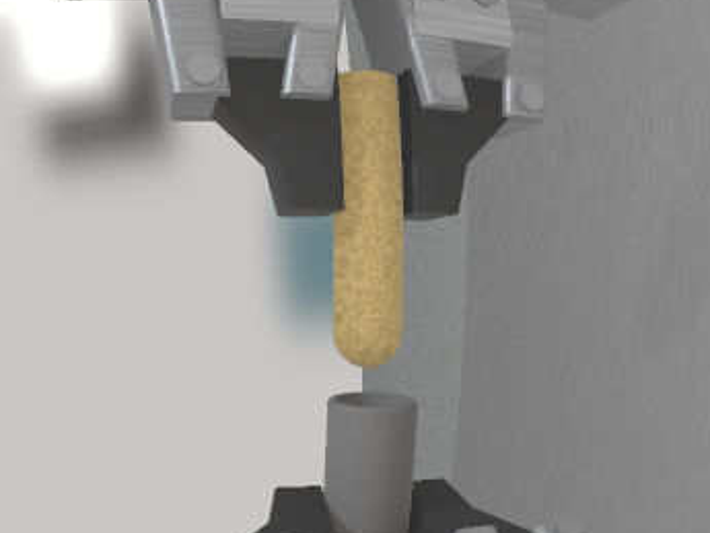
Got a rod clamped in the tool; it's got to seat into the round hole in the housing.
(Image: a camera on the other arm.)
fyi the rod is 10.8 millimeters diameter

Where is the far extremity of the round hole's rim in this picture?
(373, 392)
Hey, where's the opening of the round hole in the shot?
(372, 399)
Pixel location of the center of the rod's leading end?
(366, 367)
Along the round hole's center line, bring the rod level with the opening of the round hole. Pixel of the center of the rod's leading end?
(365, 395)
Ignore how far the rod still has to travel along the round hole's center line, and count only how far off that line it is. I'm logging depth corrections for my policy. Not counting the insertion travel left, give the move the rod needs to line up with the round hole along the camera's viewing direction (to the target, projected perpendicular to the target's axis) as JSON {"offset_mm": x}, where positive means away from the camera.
{"offset_mm": -3}
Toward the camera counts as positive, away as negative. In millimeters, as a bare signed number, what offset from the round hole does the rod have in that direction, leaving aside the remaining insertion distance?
-3
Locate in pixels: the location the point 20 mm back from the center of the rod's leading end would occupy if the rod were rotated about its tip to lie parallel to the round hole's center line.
(367, 234)
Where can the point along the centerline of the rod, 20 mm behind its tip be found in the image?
(368, 234)
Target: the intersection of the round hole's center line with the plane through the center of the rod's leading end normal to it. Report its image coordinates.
(374, 369)
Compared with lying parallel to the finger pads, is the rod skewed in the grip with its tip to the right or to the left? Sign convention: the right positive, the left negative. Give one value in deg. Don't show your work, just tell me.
0
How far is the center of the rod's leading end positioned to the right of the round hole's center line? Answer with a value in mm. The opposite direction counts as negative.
-1
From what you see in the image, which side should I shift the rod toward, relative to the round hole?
The right
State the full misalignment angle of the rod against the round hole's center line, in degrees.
0
